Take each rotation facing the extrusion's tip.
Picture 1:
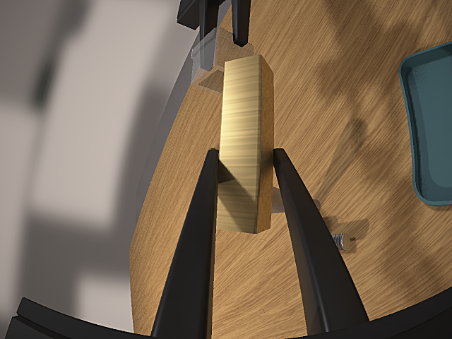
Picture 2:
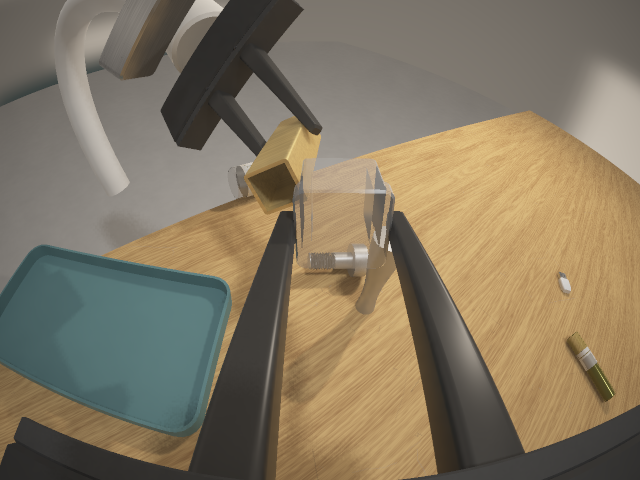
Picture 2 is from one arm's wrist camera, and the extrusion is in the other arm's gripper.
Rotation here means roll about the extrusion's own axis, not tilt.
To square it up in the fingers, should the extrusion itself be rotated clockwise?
no
